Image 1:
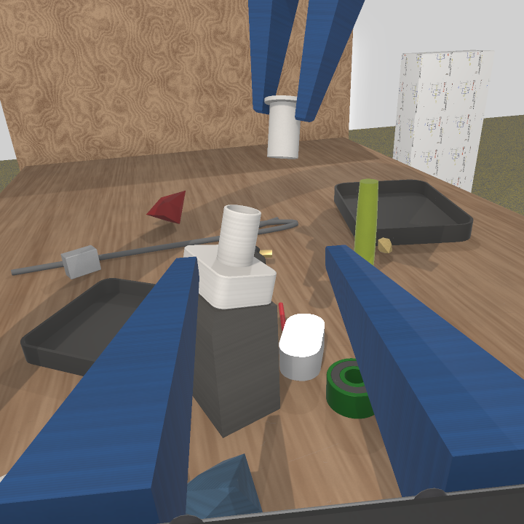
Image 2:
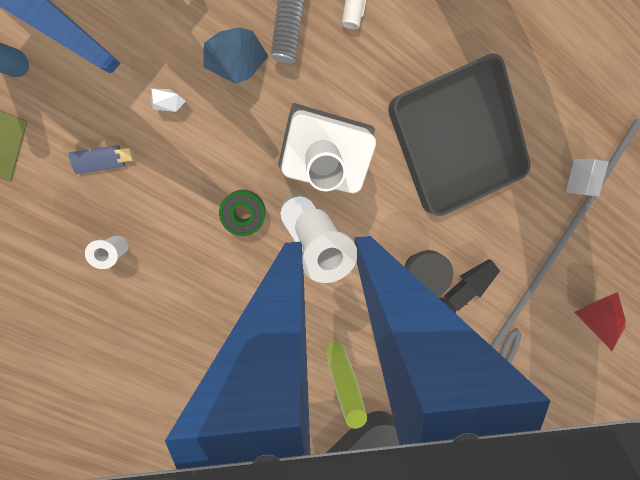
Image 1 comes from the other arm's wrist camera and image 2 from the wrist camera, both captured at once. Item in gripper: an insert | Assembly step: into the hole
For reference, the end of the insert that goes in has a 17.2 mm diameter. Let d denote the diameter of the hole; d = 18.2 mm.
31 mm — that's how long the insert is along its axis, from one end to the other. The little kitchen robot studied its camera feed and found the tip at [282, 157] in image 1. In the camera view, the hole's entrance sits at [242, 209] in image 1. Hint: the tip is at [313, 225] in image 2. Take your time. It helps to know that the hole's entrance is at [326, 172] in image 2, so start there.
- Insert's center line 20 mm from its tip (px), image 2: [323, 246]
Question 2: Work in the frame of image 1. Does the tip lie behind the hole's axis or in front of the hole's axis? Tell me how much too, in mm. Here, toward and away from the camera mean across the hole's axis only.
Behind, 7 mm
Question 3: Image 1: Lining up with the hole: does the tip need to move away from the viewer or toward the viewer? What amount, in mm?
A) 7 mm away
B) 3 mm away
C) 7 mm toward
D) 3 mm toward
C
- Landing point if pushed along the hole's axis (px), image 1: [272, 212]
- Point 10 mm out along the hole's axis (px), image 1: [245, 191]
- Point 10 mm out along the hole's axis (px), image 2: [327, 178]
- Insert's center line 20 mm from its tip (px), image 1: [284, 120]
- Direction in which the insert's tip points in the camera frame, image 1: [-0.05, 0.99, 0.16]
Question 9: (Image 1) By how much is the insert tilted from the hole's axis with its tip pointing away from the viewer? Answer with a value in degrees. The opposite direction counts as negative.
-9
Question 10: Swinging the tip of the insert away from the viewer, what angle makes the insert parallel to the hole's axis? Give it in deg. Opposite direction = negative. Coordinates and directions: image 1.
9
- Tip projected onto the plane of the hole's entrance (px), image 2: [311, 201]
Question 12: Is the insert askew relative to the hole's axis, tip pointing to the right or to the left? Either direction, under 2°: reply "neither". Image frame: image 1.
Right
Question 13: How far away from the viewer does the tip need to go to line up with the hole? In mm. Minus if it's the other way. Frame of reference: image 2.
-15
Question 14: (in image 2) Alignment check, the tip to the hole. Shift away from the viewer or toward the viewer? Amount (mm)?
Toward, 15 mm
